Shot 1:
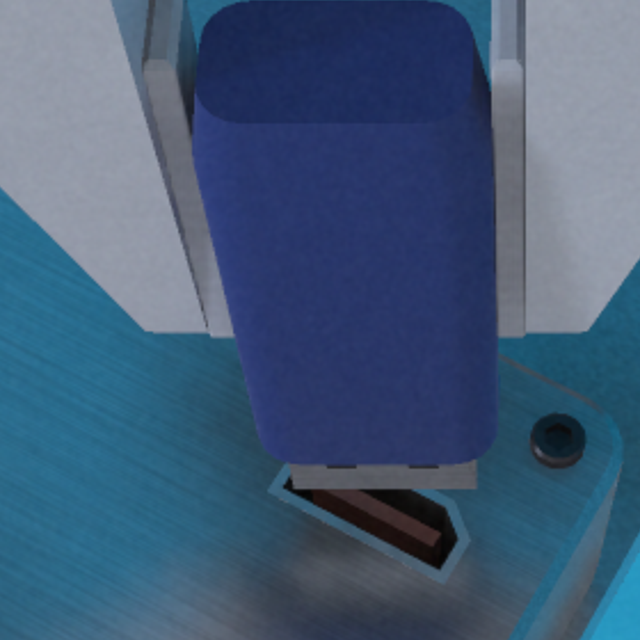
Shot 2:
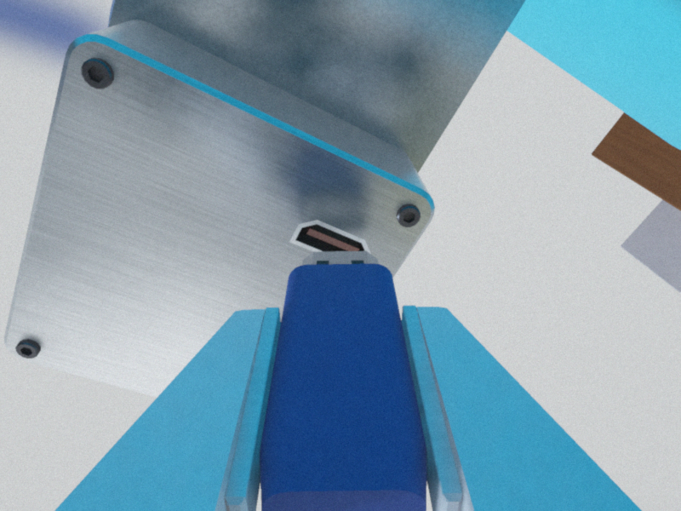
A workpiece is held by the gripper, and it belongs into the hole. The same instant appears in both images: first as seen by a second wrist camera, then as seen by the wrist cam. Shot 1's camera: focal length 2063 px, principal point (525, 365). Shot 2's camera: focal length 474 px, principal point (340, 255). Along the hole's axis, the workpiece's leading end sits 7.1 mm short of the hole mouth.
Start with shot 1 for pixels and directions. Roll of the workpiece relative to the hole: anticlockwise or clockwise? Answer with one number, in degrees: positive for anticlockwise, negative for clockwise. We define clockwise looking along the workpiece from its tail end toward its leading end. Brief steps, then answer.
Across its leading end, its midline runs from (295, 464) to (477, 464)
Matched to the hole, that would run from (308, 426) to (465, 502)
So it's rolled about 28° anticlockwise
=> 28
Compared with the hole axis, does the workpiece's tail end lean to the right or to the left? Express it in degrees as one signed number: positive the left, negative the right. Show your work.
Leading end at (386, 464)
30 mm back along its center line: (359, 251)
If it were straight, that would be at (387, 265)
The difference has a component of 28.3 px to the left
At about 15.52 px/mm, that's 28.3 / 15.52 = 1.8 mm
Its tail end leans asin(1.8 / 30) = 3° that way, so its leading end points to the right
=> 3
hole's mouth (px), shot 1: (376, 504)
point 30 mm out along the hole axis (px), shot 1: (375, 322)
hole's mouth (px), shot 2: (333, 243)
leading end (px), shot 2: (340, 261)
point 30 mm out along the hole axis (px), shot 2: (345, 345)
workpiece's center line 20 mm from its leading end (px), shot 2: (341, 327)
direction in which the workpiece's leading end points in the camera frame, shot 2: [-0.01, -0.49, 0.87]
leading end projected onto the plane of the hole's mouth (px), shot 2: (337, 242)
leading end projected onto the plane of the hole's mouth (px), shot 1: (386, 501)
